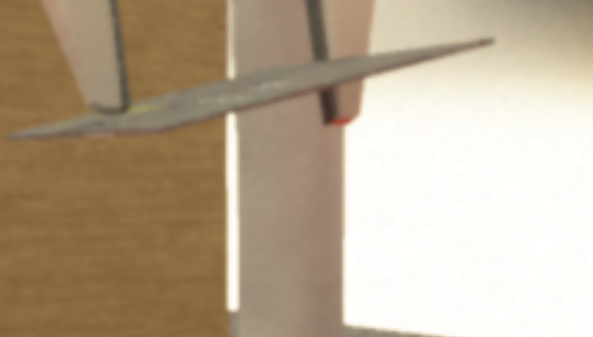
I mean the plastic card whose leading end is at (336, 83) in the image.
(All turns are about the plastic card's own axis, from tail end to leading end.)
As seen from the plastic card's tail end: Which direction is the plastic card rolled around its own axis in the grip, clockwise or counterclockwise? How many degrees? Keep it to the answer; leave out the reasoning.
16° clockwise
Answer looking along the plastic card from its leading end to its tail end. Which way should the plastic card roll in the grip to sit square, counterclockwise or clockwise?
Clockwise
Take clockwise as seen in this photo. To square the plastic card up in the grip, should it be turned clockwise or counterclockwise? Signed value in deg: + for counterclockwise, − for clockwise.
-16
